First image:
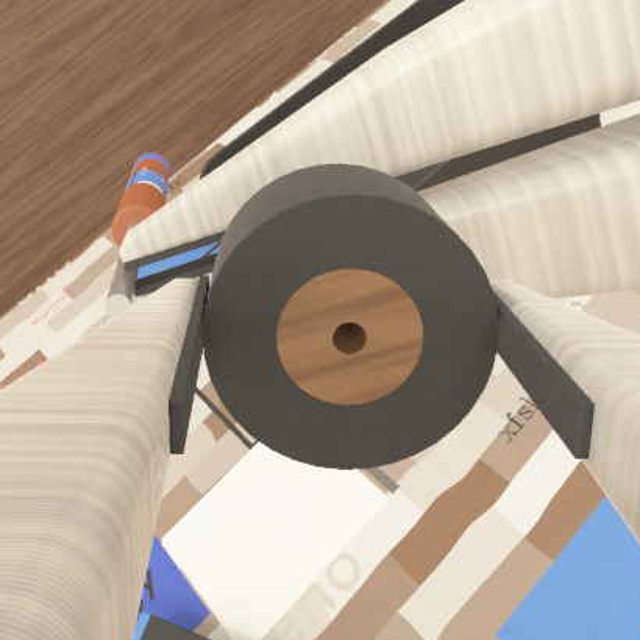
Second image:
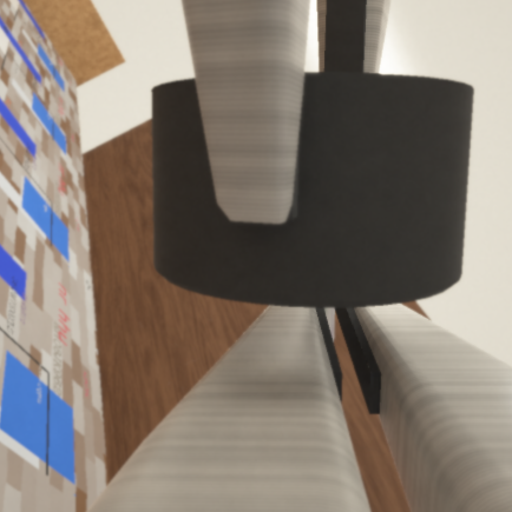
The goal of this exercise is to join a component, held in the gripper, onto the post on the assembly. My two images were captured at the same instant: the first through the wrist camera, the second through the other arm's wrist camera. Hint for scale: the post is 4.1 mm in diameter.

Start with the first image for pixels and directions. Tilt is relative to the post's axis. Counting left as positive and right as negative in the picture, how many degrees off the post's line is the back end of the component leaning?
6°

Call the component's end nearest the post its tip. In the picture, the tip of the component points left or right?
right
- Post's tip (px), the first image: (117, 306)
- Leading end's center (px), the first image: (333, 280)
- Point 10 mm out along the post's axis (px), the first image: (111, 331)
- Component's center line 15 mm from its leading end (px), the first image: (344, 318)
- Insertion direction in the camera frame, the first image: [-0.08, -0.21, 0.98]
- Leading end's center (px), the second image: (303, 267)
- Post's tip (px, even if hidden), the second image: (325, 222)
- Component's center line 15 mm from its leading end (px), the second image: (306, 148)
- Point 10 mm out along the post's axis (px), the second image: (326, 168)
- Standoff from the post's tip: 2.1 mm
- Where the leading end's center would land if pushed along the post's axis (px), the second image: (303, 283)
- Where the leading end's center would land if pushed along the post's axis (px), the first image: (331, 276)

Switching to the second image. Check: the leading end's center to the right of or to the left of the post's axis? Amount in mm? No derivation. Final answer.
3.3 mm left
